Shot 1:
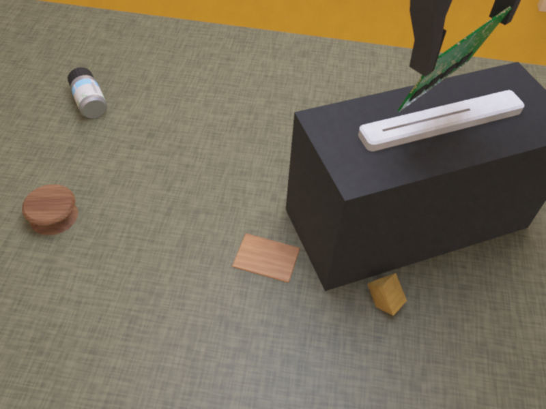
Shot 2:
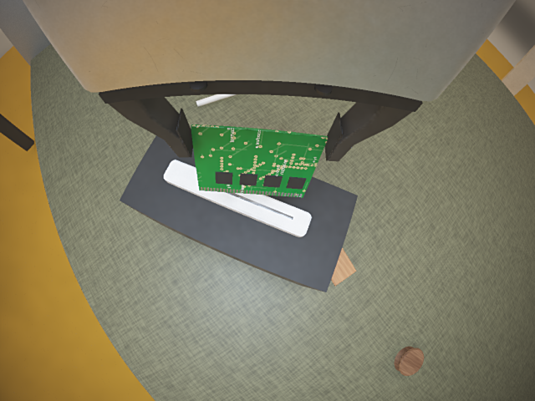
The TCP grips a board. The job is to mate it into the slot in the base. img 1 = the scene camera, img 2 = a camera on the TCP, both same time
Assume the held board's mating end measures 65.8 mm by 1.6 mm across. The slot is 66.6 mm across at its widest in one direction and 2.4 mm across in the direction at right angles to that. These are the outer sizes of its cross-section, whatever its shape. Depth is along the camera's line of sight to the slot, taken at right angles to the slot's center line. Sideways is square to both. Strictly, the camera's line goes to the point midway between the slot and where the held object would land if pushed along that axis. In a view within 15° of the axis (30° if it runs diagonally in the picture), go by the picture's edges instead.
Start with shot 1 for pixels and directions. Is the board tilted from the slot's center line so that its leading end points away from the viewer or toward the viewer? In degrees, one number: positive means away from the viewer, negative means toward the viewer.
13

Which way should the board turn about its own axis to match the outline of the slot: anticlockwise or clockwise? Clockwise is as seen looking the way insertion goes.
Clockwise

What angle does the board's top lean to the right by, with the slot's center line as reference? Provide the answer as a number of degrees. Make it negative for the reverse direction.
13
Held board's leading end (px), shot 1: (433, 85)
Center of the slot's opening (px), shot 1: (427, 119)
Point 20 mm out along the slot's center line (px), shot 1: (435, 96)
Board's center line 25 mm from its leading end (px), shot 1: (452, 61)
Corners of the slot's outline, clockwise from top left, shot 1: (382, 129), (468, 108), (470, 110), (383, 131)
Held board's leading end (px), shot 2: (251, 193)
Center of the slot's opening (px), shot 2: (251, 201)
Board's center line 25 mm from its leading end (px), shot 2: (255, 166)
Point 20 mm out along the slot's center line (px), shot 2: (250, 192)
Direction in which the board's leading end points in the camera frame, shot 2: [-0.13, 0.57, 0.81]
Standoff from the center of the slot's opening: 27.7 mm
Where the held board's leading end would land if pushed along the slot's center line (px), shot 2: (252, 205)
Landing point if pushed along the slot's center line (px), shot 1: (422, 118)
